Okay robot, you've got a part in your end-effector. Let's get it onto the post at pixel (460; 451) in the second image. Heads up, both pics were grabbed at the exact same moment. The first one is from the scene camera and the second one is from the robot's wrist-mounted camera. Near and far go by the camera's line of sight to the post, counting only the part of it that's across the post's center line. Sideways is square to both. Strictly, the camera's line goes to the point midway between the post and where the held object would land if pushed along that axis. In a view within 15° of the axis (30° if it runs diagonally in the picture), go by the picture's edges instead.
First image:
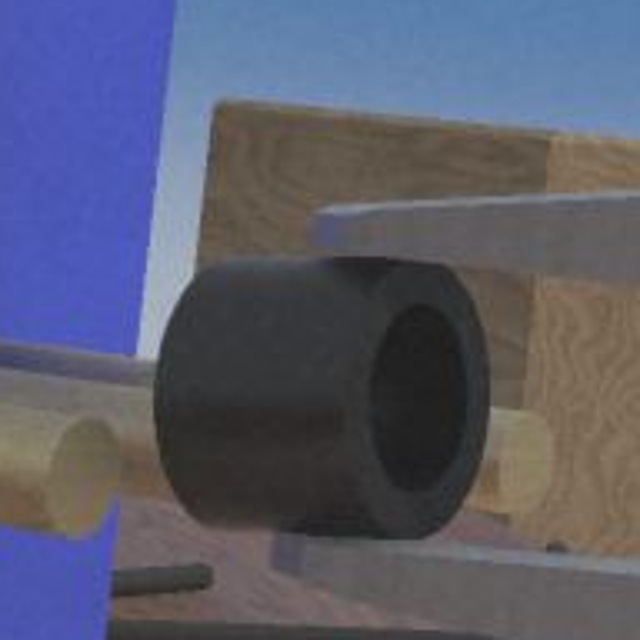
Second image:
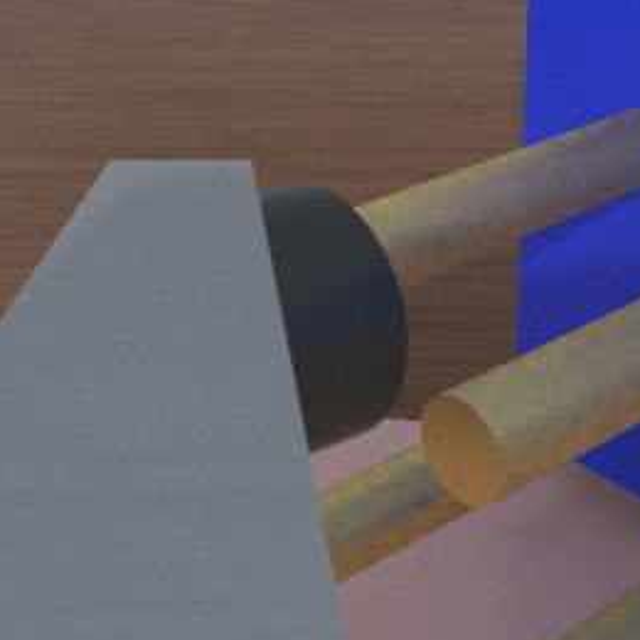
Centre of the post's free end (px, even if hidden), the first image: x=323, y=470
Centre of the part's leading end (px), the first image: x=230, y=393
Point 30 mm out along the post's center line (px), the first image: x=612, y=514
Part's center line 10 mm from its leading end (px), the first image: x=330, y=396
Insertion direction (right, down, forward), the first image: [-0.88, -0.05, 0.48]
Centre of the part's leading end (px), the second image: x=318, y=308
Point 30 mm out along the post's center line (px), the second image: x=165, y=602
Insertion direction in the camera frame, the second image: [0.79, -0.20, 0.58]
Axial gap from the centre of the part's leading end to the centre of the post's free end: 1 mm
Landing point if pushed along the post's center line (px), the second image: x=329, y=304
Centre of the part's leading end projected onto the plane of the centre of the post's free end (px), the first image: x=218, y=392

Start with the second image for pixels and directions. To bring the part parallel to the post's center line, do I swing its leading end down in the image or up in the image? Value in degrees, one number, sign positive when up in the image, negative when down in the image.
3

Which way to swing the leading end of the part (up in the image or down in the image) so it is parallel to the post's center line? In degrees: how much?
3° up

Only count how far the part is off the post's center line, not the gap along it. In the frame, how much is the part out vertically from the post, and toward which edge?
16 mm, toward the top edge

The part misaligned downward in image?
No

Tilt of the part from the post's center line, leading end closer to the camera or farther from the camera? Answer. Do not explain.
Farther

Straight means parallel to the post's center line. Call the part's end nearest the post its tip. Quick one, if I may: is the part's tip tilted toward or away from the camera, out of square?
Away

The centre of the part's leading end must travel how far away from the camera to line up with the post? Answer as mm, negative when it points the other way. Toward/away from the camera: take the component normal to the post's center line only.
-9

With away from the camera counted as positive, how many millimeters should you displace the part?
-9 mm
